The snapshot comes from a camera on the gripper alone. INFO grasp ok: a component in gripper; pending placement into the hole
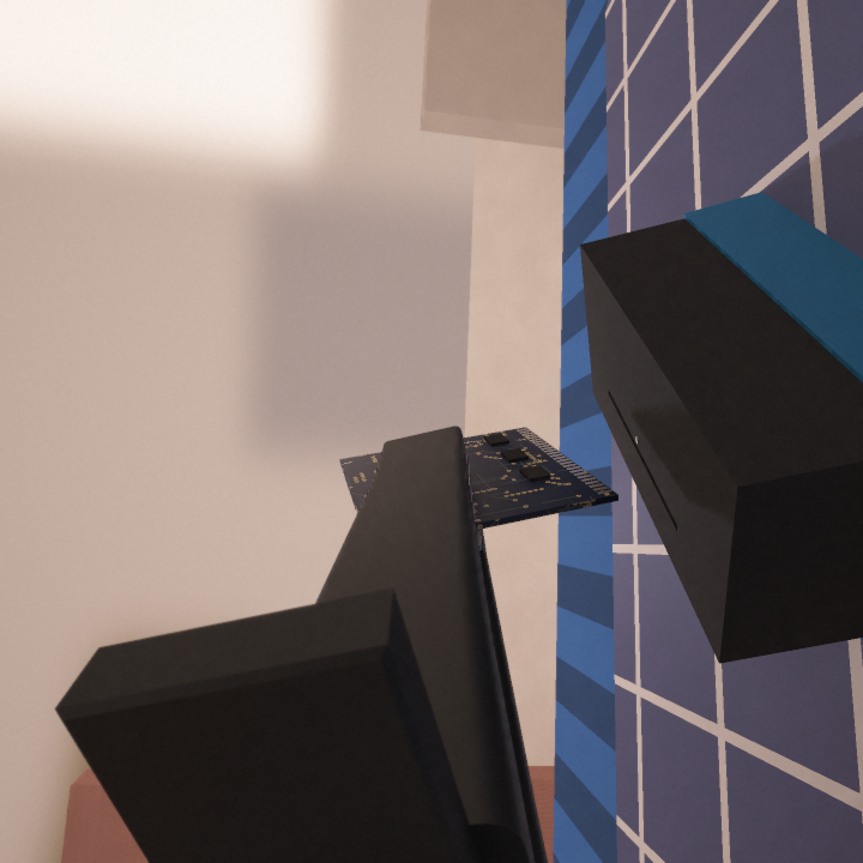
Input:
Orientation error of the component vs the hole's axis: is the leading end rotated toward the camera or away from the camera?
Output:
away
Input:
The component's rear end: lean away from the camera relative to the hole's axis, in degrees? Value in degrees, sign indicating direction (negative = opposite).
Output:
-18
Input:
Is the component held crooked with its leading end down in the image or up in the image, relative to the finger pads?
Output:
down
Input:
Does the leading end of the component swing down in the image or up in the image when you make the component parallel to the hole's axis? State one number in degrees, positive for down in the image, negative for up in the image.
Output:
-1
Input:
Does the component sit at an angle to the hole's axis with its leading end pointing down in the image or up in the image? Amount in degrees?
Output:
down, 1 degree
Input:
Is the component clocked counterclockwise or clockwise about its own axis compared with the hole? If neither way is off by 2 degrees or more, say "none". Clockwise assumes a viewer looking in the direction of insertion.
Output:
counterclockwise
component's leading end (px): (565, 458)
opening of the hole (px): (638, 450)
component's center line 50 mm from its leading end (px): (384, 492)
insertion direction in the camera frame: [0.97, -0.22, -0.09]
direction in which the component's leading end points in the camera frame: [0.96, -0.16, 0.21]
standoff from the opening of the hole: 18 mm
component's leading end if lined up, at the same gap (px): (568, 465)
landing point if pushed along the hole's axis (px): (634, 443)
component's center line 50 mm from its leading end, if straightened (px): (387, 497)
